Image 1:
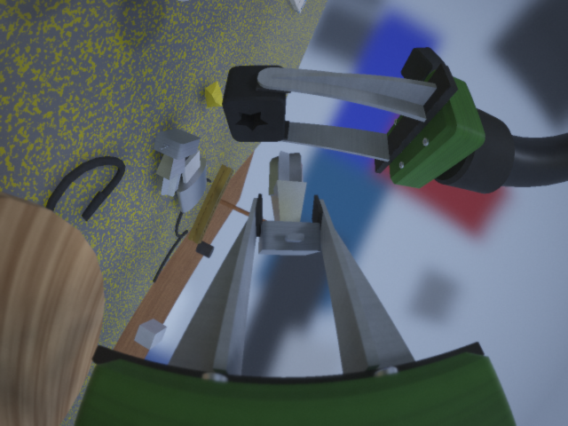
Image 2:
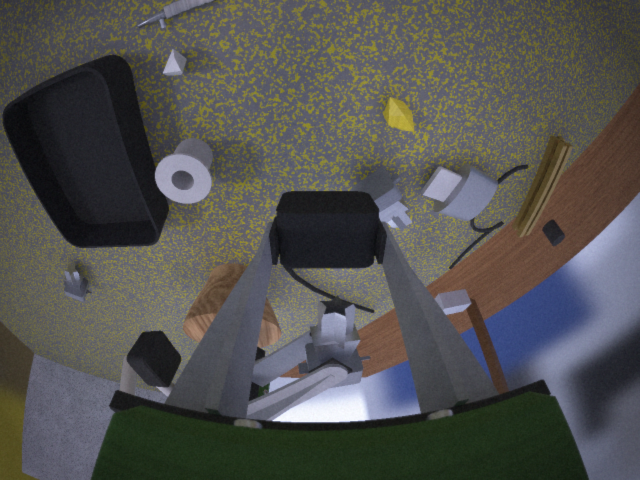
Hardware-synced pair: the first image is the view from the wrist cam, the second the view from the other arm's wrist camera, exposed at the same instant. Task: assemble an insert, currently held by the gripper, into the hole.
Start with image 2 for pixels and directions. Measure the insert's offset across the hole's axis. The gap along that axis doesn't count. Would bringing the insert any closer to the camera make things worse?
Yes

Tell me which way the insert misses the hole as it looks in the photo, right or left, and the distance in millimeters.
Right, 9 millimeters

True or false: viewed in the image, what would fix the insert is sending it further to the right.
False

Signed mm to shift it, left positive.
9 mm
